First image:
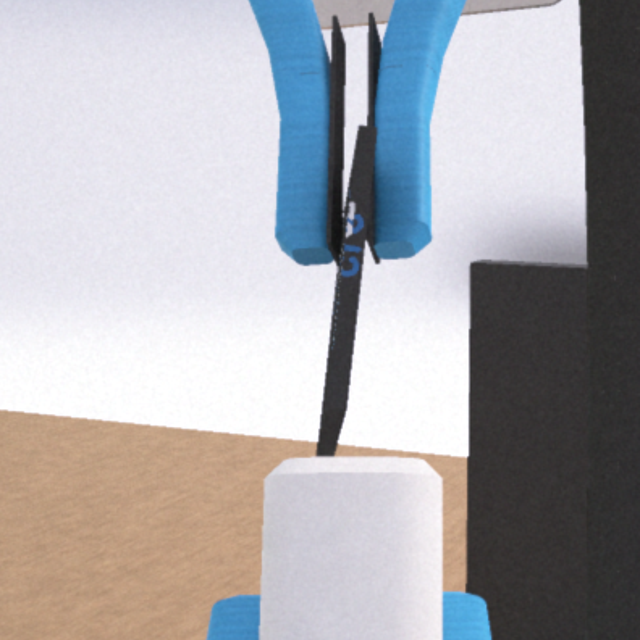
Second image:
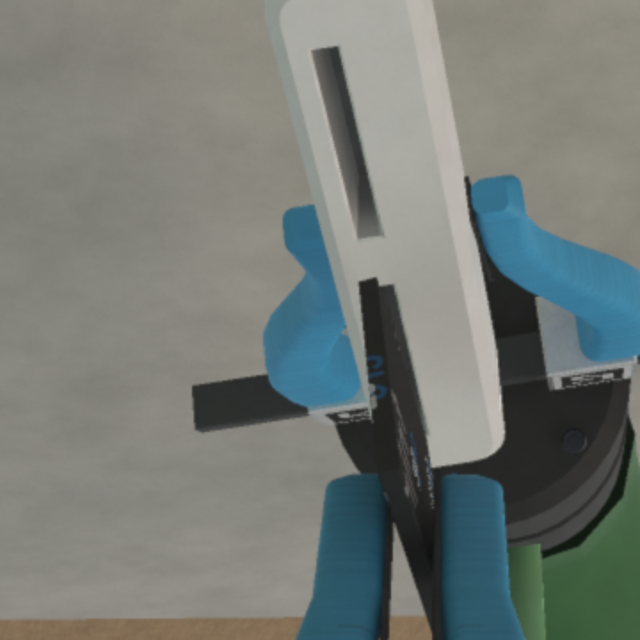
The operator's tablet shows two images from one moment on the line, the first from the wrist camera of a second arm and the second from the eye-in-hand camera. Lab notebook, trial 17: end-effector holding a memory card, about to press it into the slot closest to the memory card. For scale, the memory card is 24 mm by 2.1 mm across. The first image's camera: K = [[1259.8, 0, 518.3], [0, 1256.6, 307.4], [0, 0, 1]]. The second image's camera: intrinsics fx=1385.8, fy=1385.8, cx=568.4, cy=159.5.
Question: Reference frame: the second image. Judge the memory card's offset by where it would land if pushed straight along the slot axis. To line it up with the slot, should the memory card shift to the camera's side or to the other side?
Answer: the other side
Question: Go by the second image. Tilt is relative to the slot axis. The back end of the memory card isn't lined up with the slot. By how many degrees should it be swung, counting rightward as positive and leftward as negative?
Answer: -4.1°
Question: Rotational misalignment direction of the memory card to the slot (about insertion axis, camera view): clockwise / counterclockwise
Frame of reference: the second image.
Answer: counterclockwise
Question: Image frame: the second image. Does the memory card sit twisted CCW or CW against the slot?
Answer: It sits twisted 3.6° CCW.
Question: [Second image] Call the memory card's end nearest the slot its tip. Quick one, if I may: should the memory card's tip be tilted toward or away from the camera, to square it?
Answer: Toward
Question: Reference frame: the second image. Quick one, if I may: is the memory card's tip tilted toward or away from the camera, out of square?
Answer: Away
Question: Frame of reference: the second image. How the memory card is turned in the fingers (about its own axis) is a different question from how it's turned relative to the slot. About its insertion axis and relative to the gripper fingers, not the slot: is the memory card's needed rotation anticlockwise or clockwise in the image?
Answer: clockwise
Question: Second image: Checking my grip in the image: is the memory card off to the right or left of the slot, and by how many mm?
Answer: Left, 0.7 mm
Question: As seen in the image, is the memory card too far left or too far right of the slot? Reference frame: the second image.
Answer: Too far left
